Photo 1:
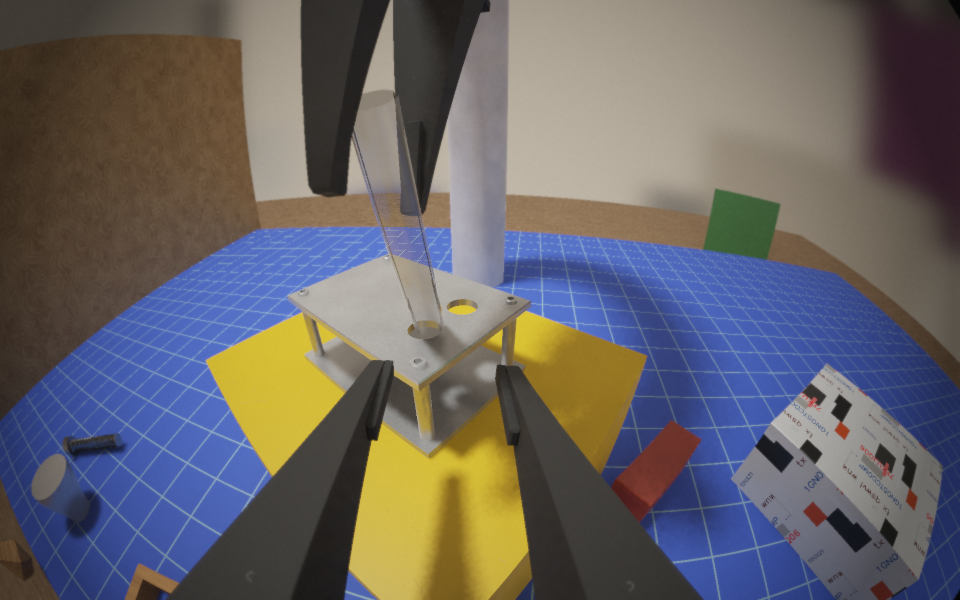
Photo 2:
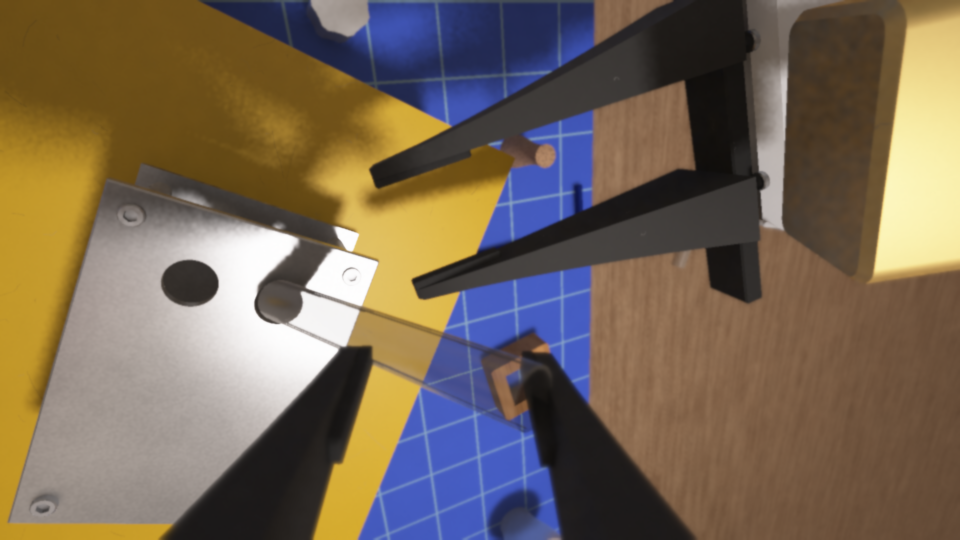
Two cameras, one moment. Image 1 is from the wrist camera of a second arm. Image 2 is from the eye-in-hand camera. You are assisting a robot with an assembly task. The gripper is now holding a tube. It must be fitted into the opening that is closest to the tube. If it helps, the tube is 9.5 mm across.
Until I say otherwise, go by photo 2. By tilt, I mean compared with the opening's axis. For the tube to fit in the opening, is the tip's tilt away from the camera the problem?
Yes
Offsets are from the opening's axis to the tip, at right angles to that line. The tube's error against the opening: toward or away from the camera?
Toward
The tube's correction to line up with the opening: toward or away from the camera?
Away
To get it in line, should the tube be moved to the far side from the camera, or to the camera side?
To the far side from the camera, 1.8 mm.
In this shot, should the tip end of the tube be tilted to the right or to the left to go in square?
It should be tilted to the right.
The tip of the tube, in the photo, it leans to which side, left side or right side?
left
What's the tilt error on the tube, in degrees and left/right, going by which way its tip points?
26° left
